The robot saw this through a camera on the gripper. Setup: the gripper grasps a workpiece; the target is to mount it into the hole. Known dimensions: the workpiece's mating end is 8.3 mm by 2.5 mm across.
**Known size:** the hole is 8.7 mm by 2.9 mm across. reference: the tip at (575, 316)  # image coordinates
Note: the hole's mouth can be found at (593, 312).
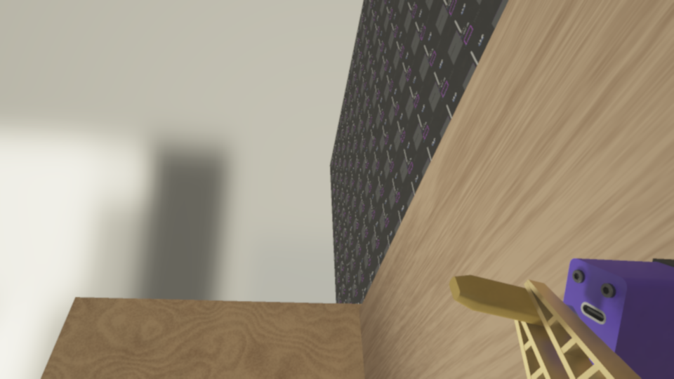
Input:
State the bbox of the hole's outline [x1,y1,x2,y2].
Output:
[582, 304, 604, 321]

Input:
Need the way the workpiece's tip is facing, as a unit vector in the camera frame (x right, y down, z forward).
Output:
[0.95, 0.25, 0.17]

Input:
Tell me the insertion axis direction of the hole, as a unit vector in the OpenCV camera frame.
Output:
[0.99, 0.07, 0.15]

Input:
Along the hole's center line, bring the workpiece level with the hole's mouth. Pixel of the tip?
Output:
(589, 316)

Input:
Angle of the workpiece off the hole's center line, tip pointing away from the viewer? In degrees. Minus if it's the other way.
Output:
5

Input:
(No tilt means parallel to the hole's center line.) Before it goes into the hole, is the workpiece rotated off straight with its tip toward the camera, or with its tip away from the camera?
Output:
It's rotated with its tip away from the camera.

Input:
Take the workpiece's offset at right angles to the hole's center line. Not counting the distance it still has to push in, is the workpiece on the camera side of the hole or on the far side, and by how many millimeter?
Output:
On the far side, 2.0 mm.

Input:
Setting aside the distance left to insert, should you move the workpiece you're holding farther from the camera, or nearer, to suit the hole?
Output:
Nearer

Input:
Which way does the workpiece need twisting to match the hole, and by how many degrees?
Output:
Counterclockwise, 27°

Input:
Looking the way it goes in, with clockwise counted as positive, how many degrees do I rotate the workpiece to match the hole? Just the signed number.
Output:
-27

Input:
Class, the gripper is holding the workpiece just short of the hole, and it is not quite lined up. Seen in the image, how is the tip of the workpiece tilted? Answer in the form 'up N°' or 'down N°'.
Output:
down 10°

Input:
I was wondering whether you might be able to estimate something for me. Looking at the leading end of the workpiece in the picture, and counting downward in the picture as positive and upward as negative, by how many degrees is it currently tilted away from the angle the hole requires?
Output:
+10°
